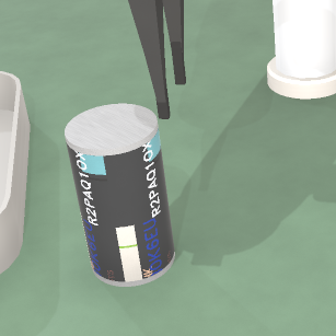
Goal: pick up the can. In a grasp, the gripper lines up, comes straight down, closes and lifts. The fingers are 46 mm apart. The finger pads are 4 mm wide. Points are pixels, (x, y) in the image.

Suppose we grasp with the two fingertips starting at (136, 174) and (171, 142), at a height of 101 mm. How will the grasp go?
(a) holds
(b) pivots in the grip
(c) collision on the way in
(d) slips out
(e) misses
d
